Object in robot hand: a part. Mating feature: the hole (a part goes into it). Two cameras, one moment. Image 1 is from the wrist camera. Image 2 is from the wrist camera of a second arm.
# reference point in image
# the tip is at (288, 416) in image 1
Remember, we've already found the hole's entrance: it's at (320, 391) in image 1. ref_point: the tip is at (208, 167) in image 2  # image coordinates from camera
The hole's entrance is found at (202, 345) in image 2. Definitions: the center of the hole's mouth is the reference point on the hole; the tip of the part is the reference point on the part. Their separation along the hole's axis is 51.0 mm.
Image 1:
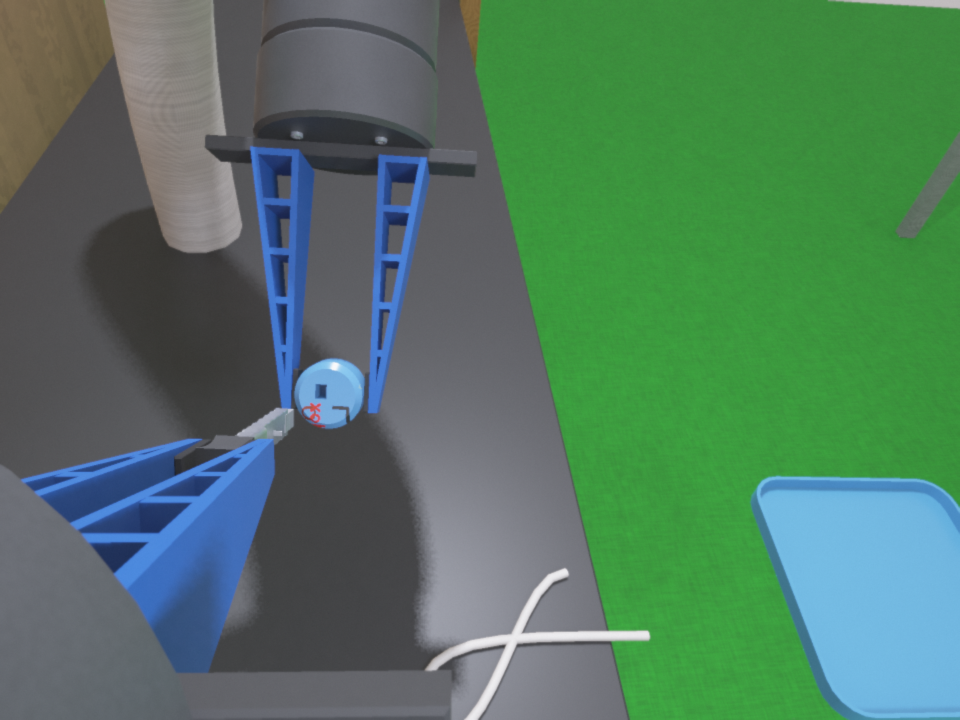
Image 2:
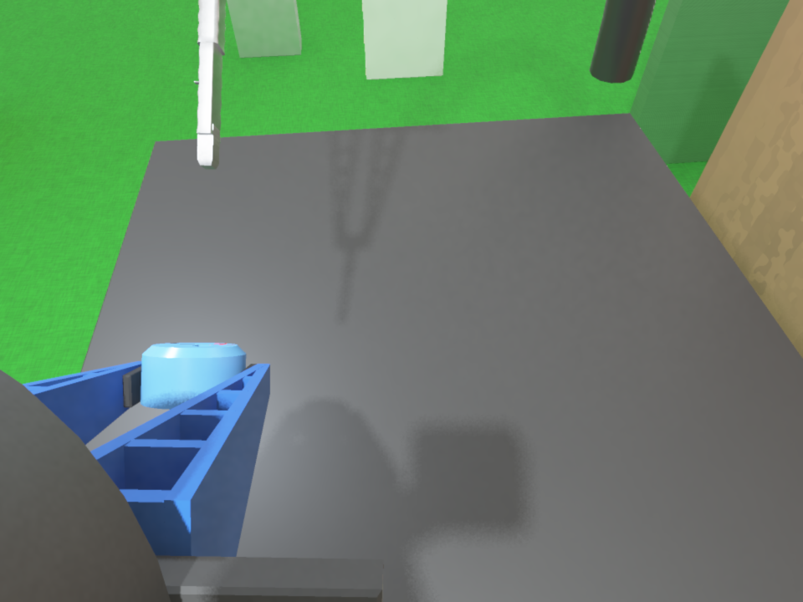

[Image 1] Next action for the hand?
It's lined up and straight, so slide it straight in.
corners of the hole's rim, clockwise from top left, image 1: (315, 384), (326, 384), (326, 399), (315, 398)
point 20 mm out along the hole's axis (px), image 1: (309, 400)
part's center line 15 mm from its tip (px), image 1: (275, 426)
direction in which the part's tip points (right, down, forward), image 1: [-0.03, -0.11, 0.99]
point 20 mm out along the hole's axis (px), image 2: (204, 275)
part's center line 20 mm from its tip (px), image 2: (210, 97)
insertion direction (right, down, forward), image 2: [-0.02, 1.00, -0.02]
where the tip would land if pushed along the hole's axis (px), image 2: (203, 345)
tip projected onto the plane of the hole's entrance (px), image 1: (320, 391)
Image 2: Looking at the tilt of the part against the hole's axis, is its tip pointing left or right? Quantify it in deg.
0 degrees
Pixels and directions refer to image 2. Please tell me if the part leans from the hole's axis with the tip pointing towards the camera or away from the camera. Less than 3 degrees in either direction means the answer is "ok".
ok
